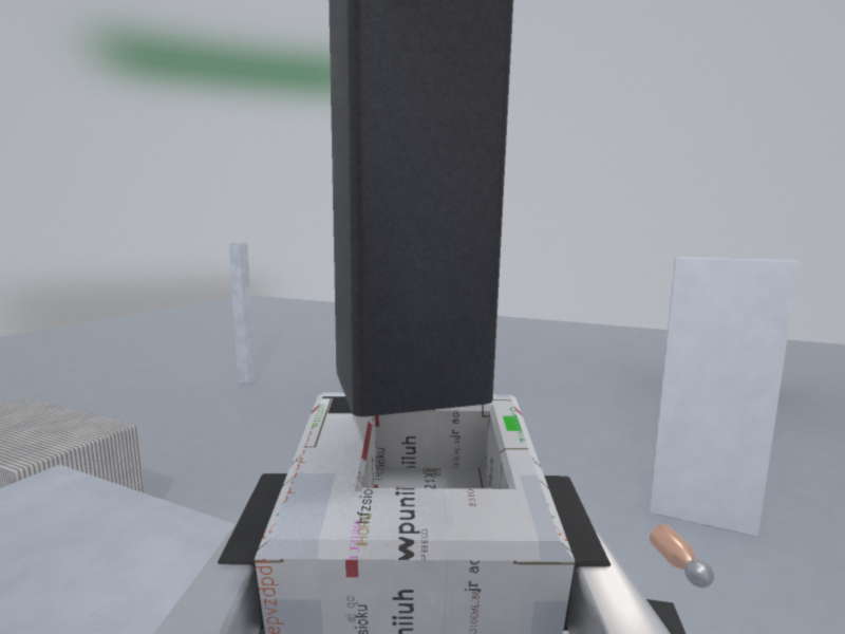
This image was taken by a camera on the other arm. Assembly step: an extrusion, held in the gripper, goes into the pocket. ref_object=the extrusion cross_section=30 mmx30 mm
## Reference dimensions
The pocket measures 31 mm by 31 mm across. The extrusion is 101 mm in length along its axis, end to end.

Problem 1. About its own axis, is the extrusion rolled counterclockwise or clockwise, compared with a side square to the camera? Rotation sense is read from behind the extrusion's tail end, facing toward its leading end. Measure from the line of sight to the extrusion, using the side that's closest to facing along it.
counterclockwise

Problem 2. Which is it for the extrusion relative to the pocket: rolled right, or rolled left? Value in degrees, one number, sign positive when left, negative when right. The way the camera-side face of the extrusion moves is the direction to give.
-16

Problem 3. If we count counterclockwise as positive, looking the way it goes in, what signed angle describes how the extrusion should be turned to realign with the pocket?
-16°

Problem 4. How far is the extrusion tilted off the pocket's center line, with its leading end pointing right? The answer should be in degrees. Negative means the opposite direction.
0

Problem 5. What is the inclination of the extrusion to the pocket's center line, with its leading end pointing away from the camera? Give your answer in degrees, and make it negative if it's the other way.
-9

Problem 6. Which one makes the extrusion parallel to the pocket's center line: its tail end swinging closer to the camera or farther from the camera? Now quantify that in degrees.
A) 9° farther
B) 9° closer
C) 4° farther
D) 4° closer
B

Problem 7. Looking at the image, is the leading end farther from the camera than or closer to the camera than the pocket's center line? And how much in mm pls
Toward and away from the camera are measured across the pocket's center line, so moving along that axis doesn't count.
1 mm farther
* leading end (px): [408, 385]
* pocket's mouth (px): [433, 440]
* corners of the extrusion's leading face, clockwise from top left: [335, 369], [448, 361], [496, 403], [353, 418]
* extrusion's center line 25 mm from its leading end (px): [410, 276]
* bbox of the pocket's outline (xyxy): [361, 406, 509, 485]
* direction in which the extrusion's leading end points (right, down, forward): [-0.02, 0.98, 0.21]
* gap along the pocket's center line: 15 mm
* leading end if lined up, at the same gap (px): [435, 386]
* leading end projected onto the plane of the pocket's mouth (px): [408, 438]
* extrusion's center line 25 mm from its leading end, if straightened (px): [409, 280]
